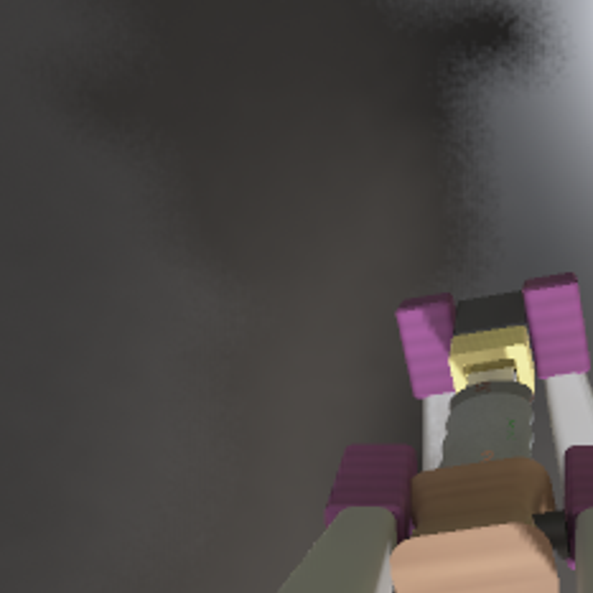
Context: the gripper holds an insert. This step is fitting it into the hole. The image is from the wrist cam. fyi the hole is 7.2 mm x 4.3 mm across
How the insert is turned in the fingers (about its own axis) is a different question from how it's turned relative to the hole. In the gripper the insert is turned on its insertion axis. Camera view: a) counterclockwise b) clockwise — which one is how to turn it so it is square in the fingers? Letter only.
b

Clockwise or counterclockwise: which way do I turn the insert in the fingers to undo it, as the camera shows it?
clockwise
